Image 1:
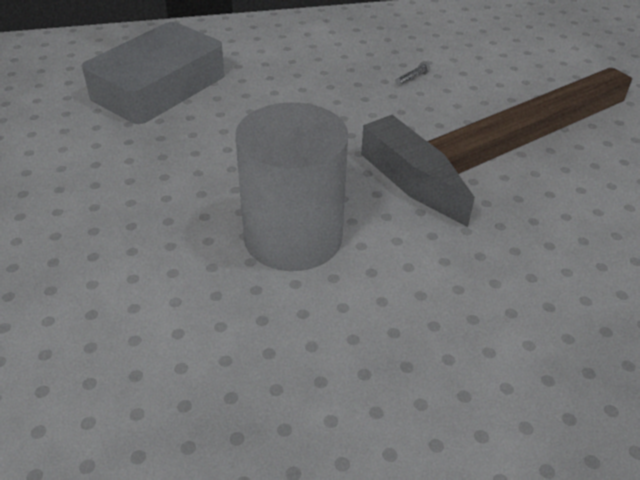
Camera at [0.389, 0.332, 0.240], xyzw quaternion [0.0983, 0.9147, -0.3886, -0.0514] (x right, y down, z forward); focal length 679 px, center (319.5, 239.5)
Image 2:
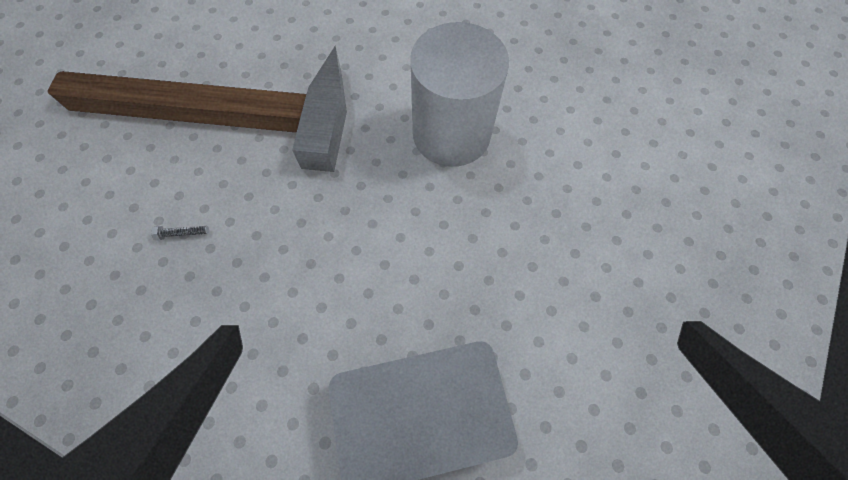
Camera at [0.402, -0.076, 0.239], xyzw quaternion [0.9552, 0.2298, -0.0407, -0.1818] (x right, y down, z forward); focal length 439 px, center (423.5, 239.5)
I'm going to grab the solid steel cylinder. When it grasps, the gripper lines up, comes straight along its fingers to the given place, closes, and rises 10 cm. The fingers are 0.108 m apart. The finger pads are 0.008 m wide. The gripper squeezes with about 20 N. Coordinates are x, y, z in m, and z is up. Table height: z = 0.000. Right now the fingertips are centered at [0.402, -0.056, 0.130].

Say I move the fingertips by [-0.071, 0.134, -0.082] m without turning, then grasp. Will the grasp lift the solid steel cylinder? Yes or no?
Yes

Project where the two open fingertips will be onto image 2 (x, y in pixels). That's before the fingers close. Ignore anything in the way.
[337, 78] and [535, 78]

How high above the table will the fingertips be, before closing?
0.048 m
